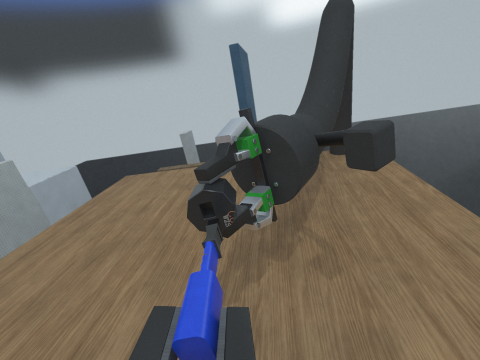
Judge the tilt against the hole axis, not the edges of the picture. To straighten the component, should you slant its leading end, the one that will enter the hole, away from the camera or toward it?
away
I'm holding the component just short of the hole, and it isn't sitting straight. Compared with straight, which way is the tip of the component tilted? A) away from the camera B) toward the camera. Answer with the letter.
B
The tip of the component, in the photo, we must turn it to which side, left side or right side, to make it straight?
right
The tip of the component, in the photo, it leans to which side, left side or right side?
left
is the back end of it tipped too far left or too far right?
right
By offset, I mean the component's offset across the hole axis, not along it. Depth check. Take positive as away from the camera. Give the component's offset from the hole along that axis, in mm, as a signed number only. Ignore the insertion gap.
+3.2
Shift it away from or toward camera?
Toward
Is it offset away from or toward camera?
Away
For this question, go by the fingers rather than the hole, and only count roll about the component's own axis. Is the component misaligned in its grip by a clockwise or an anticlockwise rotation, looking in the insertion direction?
Anticlockwise
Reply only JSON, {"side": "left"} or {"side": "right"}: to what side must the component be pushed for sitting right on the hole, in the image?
{"side": "left"}
